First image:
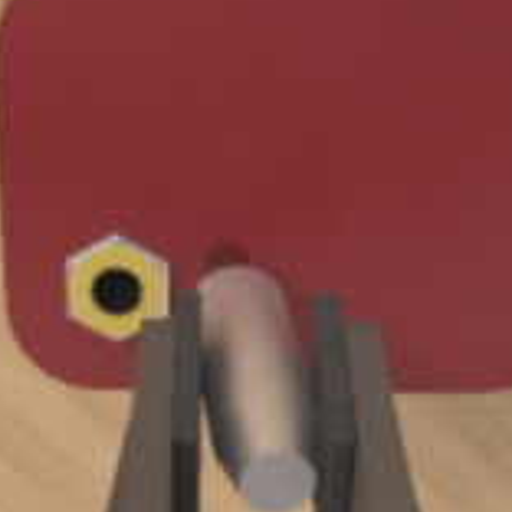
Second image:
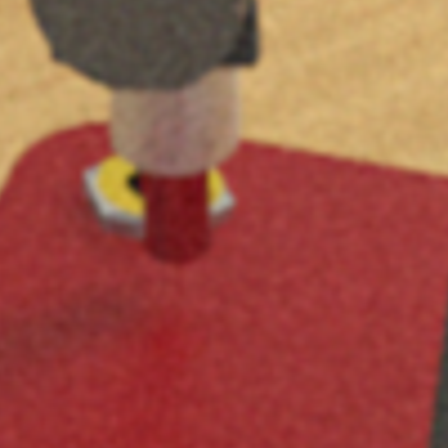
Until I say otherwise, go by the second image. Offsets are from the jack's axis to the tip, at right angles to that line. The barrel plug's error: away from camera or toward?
Toward the camera.
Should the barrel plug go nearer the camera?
No
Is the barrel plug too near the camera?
Yes
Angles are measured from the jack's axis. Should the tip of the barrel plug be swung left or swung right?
It should be swung left.
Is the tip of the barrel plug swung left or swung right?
It's swung right.
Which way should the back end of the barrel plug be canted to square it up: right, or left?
It should be canted right.
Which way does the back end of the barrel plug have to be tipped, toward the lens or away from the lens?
Away from the lens
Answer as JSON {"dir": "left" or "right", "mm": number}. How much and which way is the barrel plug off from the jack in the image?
{"dir": "right", "mm": 1.9}
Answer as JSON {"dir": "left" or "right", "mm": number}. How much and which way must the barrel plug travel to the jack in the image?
{"dir": "left", "mm": 1.9}
